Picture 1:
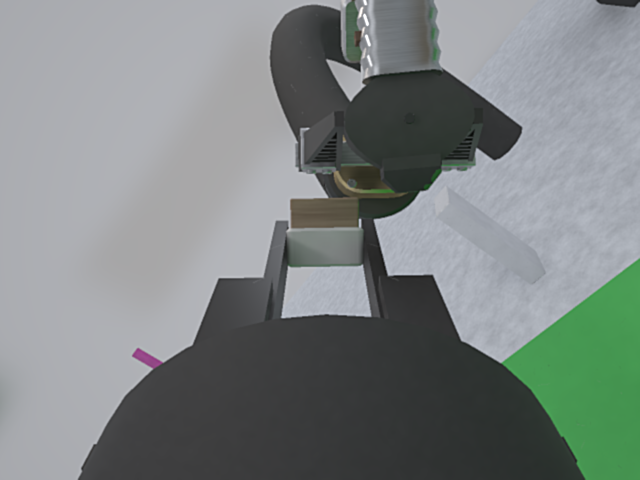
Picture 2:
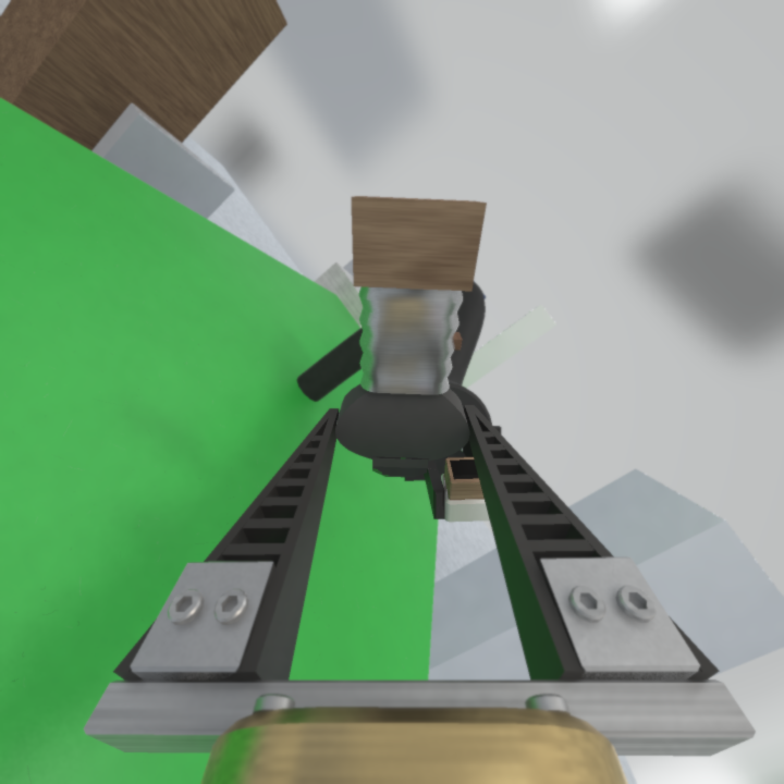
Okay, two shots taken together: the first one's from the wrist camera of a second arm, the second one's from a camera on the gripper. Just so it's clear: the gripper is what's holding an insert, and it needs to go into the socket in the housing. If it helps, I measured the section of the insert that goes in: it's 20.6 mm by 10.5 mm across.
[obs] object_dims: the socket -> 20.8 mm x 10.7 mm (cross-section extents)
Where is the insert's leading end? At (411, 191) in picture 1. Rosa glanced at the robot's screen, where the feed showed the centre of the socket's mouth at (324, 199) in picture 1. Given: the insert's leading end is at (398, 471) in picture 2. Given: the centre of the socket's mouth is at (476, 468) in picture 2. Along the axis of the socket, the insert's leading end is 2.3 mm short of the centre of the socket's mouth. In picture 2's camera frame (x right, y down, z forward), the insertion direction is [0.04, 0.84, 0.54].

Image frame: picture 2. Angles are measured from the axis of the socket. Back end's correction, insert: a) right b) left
b

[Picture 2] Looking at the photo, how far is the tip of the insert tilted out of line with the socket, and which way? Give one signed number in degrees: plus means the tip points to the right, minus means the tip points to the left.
-4°

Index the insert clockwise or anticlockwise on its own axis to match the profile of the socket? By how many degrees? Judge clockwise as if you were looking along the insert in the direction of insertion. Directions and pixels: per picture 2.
1° anticlockwise

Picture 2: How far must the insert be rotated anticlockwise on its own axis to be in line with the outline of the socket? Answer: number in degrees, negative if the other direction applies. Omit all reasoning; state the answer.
1

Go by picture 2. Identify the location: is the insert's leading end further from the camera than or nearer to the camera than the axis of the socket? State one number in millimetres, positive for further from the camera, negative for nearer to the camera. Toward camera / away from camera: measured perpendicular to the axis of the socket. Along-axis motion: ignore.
-8

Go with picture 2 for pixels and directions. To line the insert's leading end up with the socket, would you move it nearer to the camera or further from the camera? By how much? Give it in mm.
8 mm further

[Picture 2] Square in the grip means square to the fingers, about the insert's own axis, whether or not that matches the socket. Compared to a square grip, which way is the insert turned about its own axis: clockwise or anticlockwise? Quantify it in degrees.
0°
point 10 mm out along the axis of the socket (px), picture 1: (323, 171)
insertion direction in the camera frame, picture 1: [0.02, 1.00, 0.02]
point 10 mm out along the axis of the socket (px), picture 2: (479, 450)
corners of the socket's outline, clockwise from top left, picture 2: (449, 460), (498, 458), (506, 477), (453, 479)
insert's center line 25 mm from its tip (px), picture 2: (402, 423)
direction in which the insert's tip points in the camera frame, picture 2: [-0.04, 0.84, 0.54]
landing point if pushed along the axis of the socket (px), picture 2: (398, 475)
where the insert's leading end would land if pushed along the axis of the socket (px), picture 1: (411, 198)

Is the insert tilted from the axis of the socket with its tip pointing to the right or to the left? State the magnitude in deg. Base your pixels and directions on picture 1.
4° right
